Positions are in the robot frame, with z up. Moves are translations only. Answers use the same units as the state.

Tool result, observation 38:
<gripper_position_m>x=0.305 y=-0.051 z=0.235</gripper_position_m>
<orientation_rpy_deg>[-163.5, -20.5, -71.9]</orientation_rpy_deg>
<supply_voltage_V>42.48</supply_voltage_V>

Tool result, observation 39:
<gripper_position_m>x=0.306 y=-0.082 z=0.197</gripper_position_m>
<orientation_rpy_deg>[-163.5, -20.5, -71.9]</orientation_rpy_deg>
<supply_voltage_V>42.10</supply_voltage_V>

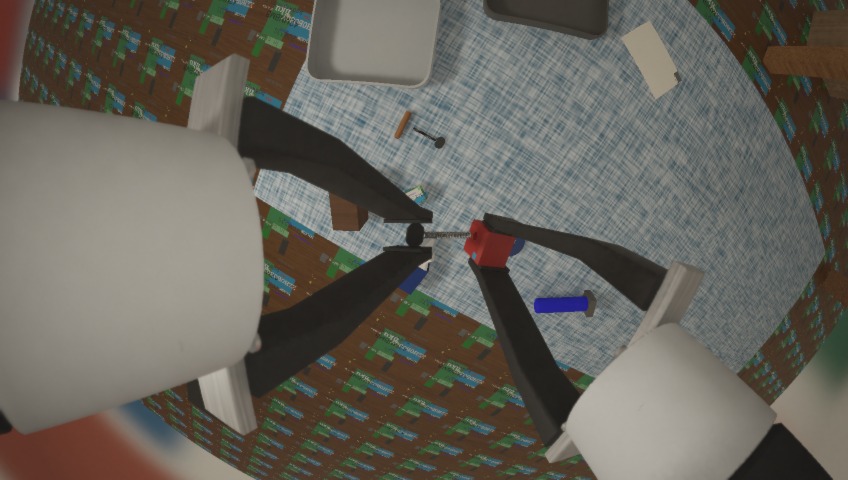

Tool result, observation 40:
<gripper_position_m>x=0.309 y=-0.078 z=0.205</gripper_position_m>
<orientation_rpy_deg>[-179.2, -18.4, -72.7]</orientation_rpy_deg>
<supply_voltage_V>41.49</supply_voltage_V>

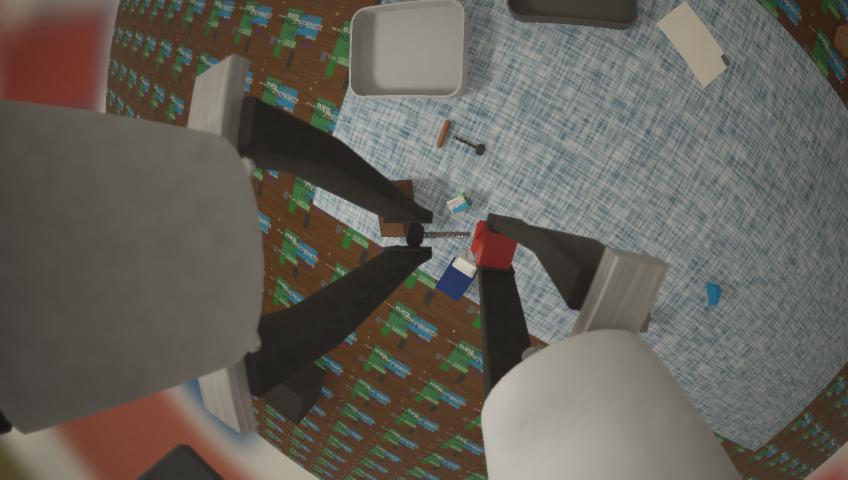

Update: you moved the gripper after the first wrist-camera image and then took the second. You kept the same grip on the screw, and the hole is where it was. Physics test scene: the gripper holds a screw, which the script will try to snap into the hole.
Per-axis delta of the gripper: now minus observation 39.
x=0.003 y=0.004 z=0.008
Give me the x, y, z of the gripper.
x=0.309 y=-0.078 z=0.205
